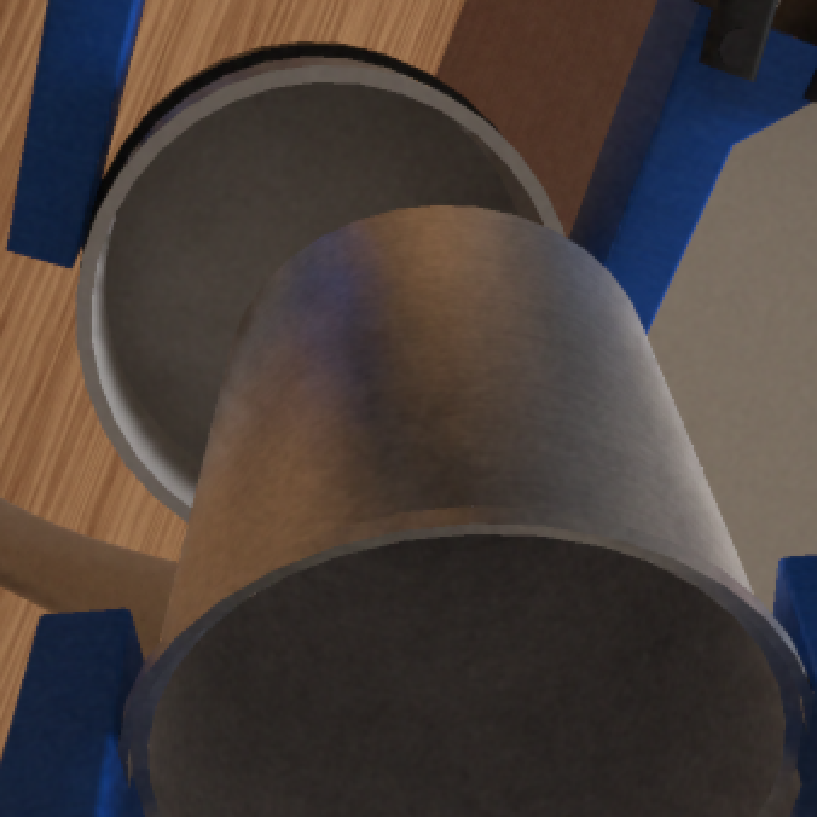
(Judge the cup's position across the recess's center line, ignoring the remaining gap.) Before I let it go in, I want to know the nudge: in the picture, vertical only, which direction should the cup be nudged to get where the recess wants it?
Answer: Up

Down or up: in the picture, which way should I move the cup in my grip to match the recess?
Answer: up

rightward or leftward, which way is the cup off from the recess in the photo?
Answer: rightward

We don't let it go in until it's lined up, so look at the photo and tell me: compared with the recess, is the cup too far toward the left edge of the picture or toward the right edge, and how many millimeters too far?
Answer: Toward the right edge, 11 mm

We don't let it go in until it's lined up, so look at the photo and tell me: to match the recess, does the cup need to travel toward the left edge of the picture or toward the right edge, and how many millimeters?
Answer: Toward the left edge, 11 mm

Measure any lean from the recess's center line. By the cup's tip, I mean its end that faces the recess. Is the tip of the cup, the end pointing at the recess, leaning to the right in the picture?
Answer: Yes

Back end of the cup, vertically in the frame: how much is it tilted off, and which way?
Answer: 22°, down
